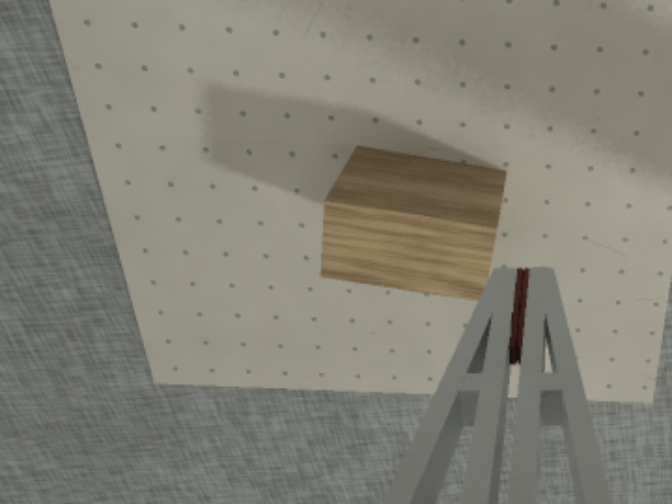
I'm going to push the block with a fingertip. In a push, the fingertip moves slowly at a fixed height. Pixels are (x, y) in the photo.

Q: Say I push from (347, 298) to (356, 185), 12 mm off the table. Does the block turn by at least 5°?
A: Yes
